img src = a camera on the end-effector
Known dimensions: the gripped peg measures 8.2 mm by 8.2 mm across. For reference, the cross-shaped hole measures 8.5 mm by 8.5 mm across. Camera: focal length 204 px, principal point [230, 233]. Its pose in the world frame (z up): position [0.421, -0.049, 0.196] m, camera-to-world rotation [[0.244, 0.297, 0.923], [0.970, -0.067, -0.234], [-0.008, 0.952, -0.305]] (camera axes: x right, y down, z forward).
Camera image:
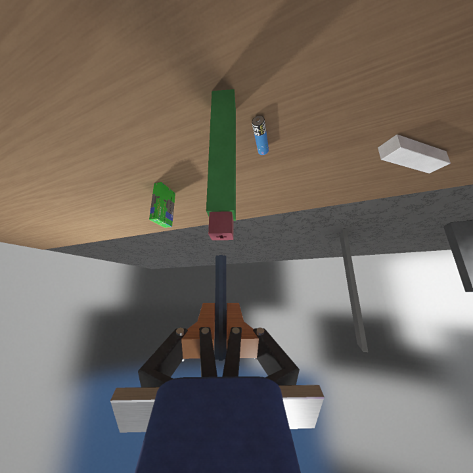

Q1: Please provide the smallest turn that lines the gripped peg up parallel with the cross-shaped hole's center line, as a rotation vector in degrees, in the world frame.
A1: [1, 0, 0]

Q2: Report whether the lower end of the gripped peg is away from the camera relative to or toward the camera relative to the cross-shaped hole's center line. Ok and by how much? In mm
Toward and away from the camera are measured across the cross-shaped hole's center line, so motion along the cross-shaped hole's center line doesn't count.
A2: Unclear from this view: somewhere between 2.0 mm toward and 10.0 mm away. I'd look again from closer, or from another side.

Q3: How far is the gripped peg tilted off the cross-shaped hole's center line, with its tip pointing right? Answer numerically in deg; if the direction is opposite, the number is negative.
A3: -1

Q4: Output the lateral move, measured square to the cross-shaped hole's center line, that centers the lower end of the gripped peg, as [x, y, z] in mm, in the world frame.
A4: [0.1, 0.0, 0.0]

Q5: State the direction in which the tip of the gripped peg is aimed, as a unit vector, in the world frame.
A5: [0.00, -0.02, -1.00]

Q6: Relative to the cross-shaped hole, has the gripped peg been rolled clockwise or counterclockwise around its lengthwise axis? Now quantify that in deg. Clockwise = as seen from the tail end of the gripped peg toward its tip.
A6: Unclear from this view: probably between 16° clockwise and 29° counterclockwise. I'd look again from closer, or from another side.

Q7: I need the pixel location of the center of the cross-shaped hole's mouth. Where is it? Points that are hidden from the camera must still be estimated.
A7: [221, 236]

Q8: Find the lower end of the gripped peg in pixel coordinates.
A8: [220, 256]

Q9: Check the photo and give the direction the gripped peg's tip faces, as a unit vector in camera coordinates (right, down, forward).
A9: [-0.01, -0.95, 0.31]

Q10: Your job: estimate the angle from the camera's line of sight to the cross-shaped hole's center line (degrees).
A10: 73°

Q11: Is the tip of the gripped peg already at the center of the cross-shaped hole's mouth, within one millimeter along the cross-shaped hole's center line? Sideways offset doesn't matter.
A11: no

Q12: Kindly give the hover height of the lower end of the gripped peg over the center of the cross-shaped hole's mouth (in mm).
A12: 15.8 mm

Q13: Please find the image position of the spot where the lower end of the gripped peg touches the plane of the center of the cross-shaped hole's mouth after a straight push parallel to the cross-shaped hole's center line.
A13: [221, 236]

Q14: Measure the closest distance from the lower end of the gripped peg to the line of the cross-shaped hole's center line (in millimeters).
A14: 0.1 mm
